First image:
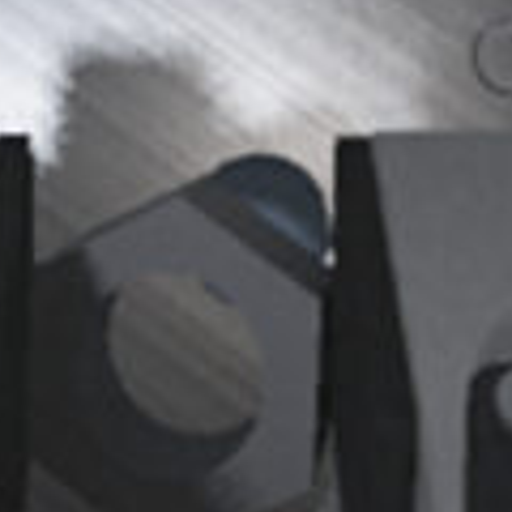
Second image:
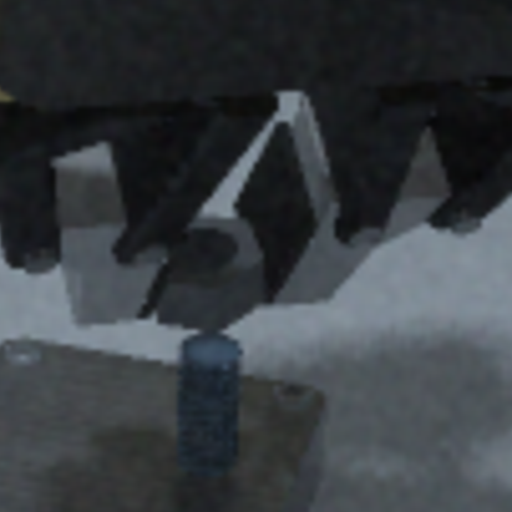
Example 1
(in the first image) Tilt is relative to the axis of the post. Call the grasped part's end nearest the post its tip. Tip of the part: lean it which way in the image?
Left
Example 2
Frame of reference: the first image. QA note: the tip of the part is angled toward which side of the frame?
Right
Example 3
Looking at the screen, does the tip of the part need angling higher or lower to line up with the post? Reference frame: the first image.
Lower
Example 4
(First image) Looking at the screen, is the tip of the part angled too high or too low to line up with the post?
Too high
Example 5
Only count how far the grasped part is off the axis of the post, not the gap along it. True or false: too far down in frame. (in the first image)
True
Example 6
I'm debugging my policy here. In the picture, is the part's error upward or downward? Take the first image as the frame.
Downward
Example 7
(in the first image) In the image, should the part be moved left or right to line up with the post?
Right
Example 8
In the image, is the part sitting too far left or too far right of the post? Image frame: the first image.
Left
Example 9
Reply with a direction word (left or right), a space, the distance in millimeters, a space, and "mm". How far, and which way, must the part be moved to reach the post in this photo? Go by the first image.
right 3.2 mm
